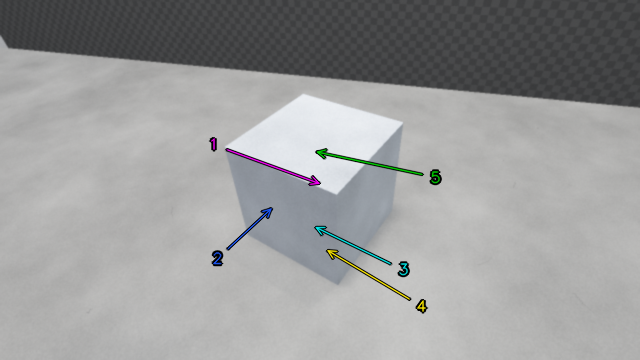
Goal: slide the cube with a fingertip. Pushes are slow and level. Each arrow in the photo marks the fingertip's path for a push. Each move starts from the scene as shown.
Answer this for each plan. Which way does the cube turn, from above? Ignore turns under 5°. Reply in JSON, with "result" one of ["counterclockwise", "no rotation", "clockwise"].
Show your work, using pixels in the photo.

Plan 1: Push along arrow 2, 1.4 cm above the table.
Center of mass: (319, 183)
Path: (227, 248) to (270, 209)
Looking along the push, its line passes 1.9 cm left of the center of mass.
Pushing on the left turns it clockwise.
Answer: {"result": "clockwise"}

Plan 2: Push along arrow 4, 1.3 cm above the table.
Center of mass: (319, 183)
Path: (409, 299) to (328, 250)
Looking along the push, its line passes 2.1 cm left of the center of mass.
Pushing on the left turns it clockwise.
Answer: {"result": "clockwise"}
